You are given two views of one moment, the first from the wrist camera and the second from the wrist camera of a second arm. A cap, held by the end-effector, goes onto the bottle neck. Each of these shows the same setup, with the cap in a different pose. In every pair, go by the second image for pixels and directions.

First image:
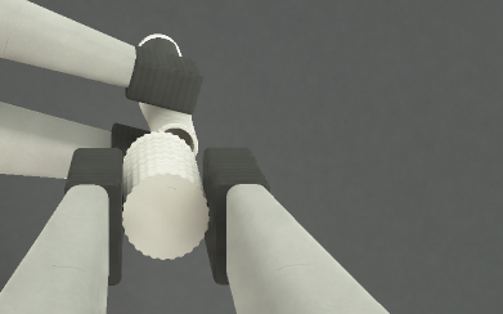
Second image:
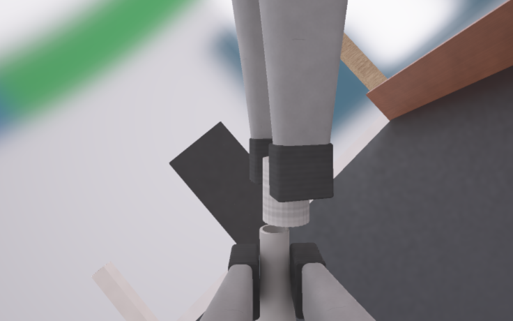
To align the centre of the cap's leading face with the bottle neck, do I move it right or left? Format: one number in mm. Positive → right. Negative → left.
-4.3
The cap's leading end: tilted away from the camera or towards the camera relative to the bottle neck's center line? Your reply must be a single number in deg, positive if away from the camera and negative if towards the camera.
-1
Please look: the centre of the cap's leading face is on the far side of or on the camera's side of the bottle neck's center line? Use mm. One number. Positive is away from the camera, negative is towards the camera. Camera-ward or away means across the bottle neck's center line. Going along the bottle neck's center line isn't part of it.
-2.6
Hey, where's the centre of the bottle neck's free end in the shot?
(274, 228)

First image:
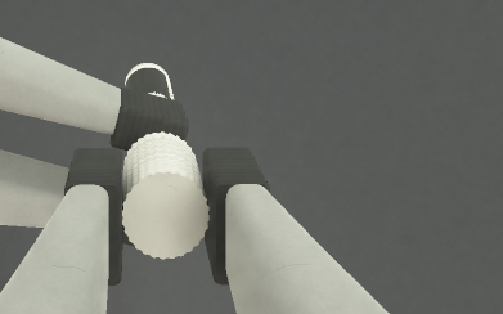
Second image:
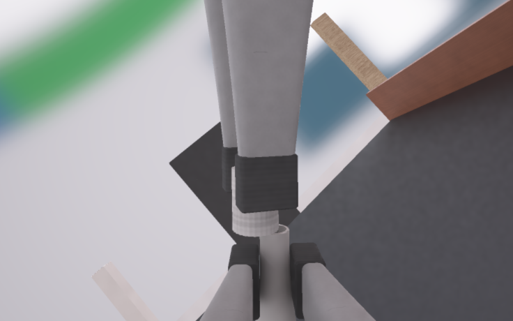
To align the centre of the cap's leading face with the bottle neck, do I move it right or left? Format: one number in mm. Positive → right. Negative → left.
+6.8
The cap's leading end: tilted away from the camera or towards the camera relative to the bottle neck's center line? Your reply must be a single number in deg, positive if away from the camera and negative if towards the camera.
0
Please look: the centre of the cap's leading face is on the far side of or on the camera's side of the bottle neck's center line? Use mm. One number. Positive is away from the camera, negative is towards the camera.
-2.0
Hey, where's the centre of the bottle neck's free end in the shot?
(274, 228)

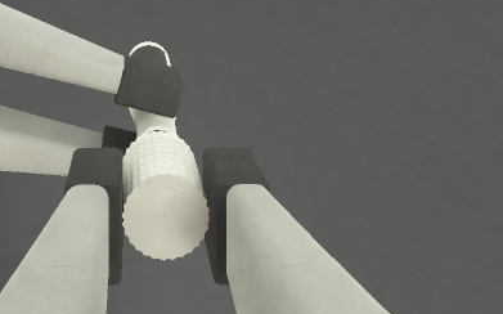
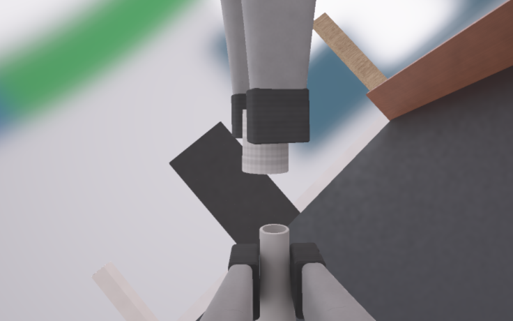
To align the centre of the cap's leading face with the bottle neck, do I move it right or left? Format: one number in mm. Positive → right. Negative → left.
+2.9
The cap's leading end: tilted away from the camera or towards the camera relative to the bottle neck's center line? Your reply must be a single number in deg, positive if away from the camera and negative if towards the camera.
-2
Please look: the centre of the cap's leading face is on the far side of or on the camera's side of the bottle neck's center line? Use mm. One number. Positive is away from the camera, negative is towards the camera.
-1.7
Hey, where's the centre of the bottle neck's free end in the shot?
(274, 228)
